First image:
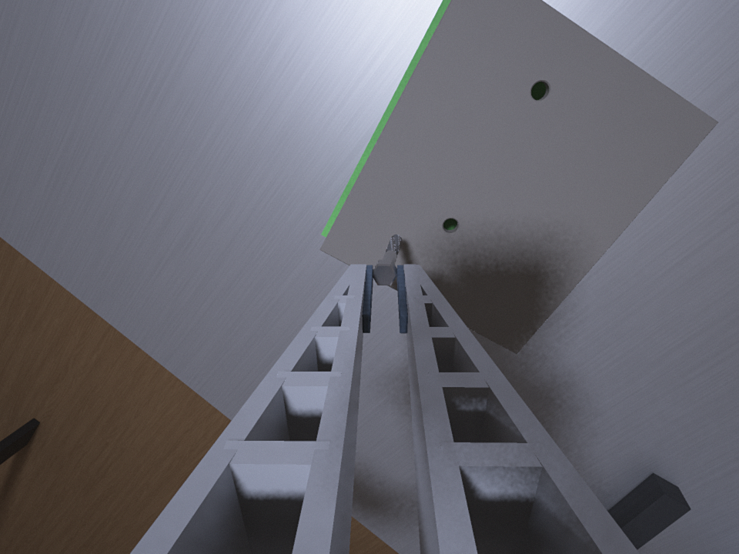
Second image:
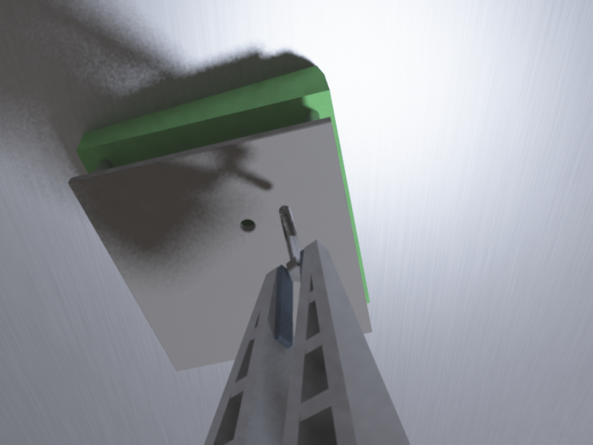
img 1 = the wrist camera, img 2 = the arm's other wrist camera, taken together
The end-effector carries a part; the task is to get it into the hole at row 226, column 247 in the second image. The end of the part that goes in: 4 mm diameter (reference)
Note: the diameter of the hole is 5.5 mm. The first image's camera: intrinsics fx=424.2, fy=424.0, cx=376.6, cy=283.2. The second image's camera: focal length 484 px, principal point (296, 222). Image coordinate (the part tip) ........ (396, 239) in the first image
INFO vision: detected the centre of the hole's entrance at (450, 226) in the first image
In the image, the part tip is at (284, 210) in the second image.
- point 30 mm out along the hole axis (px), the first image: (459, 257)
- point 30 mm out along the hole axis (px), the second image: (245, 281)
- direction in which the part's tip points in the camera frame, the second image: [-0.15, -0.55, 0.82]
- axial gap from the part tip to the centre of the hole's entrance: 11.3 mm
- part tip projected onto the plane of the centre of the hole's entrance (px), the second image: (283, 192)
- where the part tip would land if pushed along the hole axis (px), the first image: (397, 229)
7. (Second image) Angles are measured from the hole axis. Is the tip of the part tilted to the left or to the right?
The tip is tilted to the left.
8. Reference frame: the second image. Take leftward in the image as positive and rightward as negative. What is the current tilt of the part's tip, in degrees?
5°
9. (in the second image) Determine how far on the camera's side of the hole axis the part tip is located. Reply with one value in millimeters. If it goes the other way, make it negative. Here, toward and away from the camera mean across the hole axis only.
14.1
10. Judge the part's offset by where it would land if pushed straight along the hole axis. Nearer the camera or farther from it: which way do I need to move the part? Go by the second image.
Farther from it.
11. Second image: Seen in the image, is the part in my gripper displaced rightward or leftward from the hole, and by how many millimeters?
Rightward, 12.9 mm
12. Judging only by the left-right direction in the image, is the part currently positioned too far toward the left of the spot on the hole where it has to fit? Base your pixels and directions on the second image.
No
